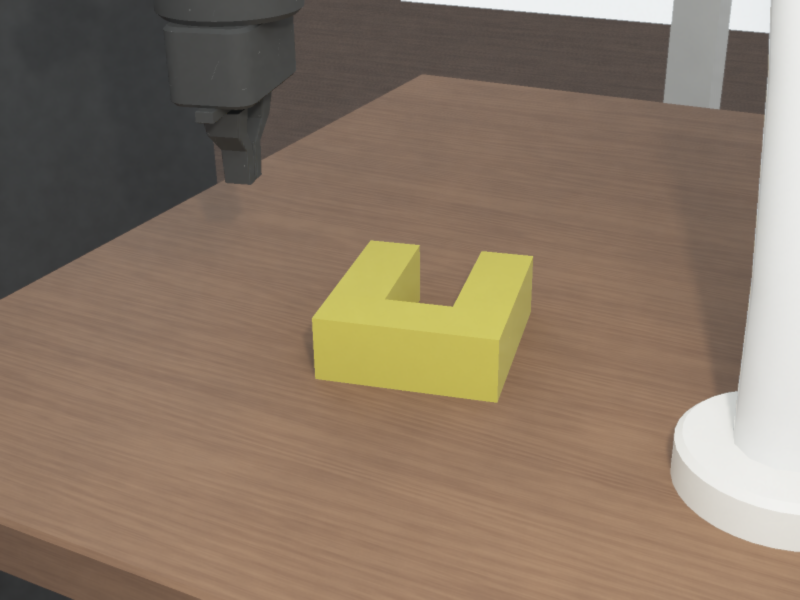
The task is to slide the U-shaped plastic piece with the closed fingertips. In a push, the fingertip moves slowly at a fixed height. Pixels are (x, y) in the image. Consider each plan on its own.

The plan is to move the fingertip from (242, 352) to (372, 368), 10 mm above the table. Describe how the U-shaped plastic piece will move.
It slides, and turns counterclockwise by about 20° (seen from above).

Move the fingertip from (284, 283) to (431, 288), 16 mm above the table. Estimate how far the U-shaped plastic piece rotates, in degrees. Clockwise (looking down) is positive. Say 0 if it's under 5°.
27

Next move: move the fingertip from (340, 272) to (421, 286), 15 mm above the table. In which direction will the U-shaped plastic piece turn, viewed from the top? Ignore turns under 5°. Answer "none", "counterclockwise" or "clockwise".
clockwise

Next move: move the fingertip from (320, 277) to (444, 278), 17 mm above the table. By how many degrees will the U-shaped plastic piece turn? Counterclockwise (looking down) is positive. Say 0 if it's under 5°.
-33

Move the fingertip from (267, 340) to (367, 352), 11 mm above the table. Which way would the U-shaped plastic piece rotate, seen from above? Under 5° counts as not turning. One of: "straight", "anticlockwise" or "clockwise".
anticlockwise

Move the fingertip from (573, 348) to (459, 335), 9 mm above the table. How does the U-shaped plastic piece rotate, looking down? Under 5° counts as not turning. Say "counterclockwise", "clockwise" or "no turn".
no turn

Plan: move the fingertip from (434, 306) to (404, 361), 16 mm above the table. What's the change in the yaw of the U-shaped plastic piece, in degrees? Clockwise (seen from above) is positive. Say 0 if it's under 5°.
0

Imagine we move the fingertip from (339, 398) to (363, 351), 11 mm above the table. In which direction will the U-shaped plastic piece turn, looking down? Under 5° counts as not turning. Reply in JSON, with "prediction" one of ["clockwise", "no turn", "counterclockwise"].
{"prediction": "clockwise"}

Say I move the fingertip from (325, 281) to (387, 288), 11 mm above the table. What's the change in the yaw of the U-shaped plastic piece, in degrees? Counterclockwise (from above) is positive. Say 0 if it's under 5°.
-10

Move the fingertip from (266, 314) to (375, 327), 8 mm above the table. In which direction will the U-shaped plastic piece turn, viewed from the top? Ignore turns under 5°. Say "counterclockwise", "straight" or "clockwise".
straight

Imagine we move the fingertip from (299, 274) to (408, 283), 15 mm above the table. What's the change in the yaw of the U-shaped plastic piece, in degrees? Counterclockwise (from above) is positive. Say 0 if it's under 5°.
-18

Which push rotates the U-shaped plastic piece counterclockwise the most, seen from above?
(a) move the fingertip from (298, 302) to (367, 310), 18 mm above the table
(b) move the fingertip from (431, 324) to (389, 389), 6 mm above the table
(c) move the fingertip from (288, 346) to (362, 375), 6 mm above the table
(c)
